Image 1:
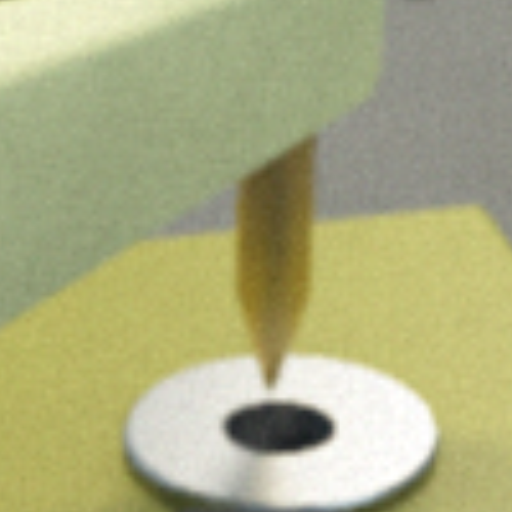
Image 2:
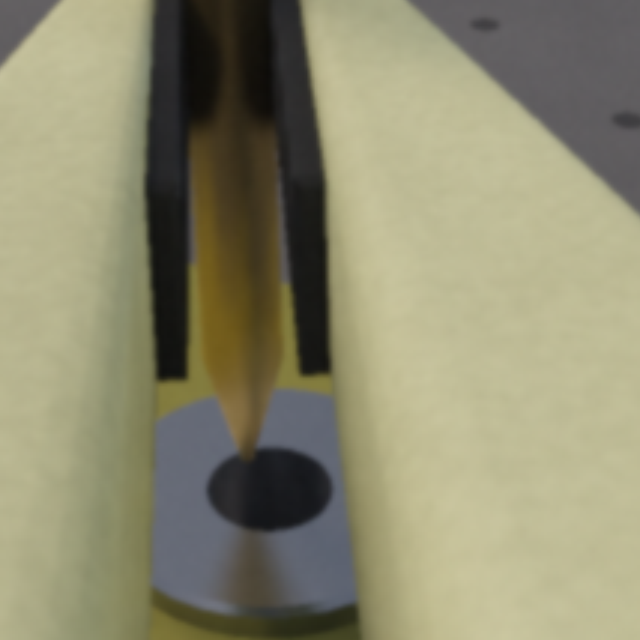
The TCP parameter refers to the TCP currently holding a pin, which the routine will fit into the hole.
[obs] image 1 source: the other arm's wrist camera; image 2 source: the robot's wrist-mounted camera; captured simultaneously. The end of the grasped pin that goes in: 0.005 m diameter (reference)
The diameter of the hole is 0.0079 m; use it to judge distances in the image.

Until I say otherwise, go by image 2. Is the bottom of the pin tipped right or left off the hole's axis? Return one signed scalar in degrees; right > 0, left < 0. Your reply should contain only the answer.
0
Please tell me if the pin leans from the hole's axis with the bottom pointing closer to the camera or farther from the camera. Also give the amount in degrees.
0°
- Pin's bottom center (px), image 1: (270,390)
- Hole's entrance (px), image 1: (279,427)
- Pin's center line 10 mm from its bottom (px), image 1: (274,255)
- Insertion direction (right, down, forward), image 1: [0.02, 0.84, 0.54]
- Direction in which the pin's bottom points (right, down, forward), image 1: [0.02, 0.85, 0.53]
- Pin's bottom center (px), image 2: (247,457)
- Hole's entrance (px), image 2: (269,488)
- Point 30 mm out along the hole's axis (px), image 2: (252,53)
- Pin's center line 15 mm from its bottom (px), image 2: (237,247)
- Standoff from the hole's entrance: 2.2 mm
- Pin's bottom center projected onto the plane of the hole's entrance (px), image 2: (248,486)
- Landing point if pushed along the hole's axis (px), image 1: (269,418)
